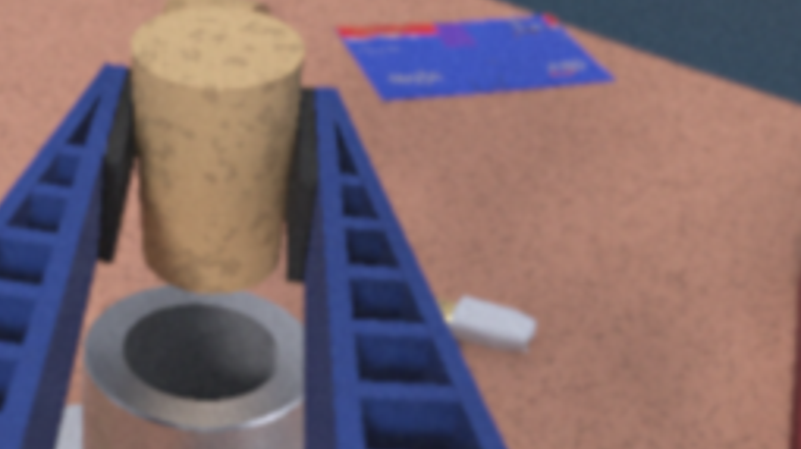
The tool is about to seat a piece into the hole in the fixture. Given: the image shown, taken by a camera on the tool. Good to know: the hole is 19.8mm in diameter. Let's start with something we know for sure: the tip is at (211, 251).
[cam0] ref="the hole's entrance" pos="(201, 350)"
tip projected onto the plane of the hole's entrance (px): (207, 300)
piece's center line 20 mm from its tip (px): (215, 124)

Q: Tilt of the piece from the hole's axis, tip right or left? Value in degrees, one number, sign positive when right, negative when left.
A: 2
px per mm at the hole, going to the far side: 4.9

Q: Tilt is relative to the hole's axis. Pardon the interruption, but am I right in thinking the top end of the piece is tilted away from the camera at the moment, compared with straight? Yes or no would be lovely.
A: No
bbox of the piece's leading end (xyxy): [142, 212, 280, 294]
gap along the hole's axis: 8 mm

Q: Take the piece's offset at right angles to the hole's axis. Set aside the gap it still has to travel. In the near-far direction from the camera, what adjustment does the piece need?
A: Move it nearer the camera.
